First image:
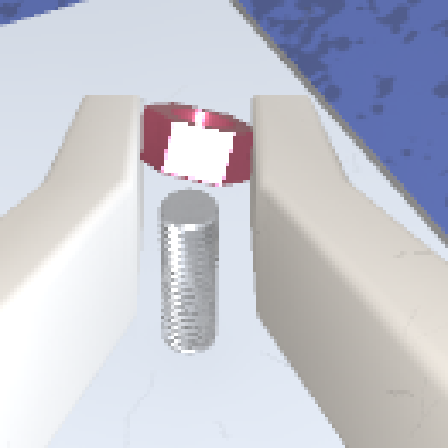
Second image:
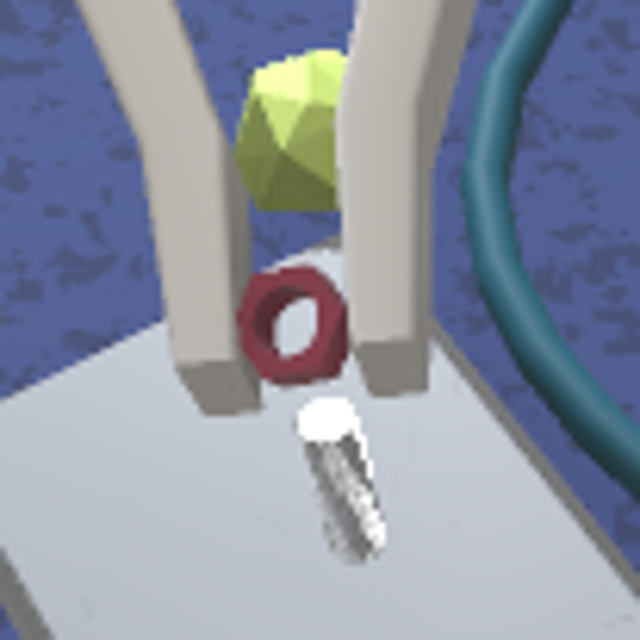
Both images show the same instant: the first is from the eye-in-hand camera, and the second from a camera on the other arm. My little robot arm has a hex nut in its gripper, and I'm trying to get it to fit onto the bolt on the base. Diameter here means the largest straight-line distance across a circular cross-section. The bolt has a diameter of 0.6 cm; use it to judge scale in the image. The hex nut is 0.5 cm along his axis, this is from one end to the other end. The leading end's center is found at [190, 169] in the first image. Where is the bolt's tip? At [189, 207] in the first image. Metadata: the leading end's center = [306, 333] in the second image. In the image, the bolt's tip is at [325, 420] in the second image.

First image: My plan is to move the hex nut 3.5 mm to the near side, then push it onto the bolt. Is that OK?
No. That move goes the wrong way. Swing the hex nut's back end 13° left and 29° to the near side, pivoting on its leading end. Shift the hex nut 3.5 mm to the far side. Then push it straight on.
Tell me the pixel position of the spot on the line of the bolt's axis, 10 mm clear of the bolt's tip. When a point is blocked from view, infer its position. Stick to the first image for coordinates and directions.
[189, 131]
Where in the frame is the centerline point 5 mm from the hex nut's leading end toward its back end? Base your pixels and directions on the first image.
[202, 119]
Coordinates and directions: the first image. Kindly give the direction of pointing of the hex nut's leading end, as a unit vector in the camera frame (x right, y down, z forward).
[-0.23, 0.95, 0.23]
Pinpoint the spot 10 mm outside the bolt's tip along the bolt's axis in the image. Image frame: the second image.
[304, 347]
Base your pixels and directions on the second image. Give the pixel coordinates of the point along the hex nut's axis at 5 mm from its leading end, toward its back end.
[285, 321]
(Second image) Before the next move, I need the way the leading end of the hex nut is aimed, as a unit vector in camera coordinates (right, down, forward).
[0.31, -0.01, 0.95]
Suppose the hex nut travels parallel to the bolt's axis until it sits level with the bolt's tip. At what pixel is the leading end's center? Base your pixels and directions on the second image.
[323, 392]
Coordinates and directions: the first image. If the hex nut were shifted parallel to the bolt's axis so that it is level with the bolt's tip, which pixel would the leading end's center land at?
[190, 232]
